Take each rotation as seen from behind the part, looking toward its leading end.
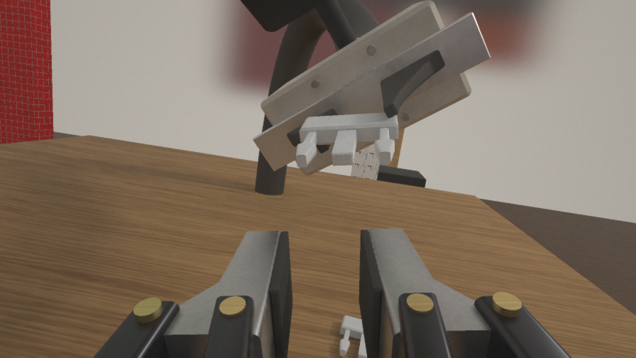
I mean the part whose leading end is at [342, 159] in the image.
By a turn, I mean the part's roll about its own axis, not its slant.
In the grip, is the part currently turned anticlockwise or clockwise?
anticlockwise

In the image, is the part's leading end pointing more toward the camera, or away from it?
toward
